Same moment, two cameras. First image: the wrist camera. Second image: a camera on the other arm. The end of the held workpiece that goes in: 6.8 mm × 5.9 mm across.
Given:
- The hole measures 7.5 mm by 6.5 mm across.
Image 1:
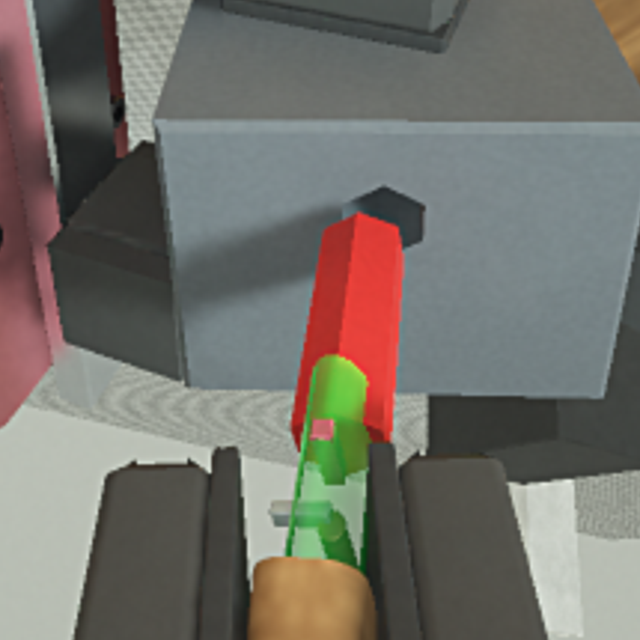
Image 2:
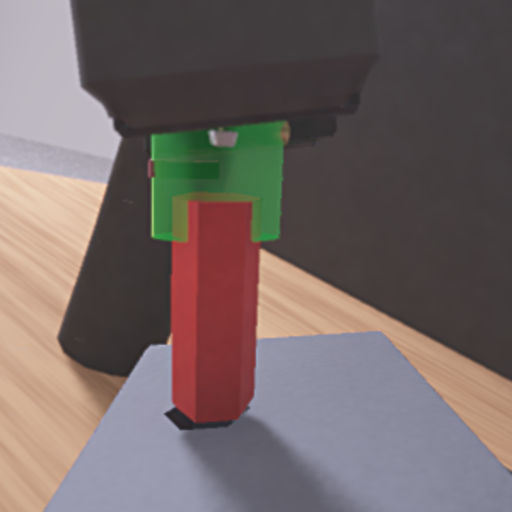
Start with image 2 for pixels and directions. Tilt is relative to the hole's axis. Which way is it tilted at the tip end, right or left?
left

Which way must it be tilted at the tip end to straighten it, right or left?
right

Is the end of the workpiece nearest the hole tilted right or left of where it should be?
left

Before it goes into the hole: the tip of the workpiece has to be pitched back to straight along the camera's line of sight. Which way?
Toward the lens

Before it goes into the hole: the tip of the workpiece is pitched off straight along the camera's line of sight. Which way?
Away from the lens

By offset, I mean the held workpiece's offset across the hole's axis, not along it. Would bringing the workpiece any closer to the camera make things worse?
Yes

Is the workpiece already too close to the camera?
Yes

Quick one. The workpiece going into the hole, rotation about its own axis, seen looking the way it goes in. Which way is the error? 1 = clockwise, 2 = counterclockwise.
2

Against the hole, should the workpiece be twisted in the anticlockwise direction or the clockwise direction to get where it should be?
clockwise
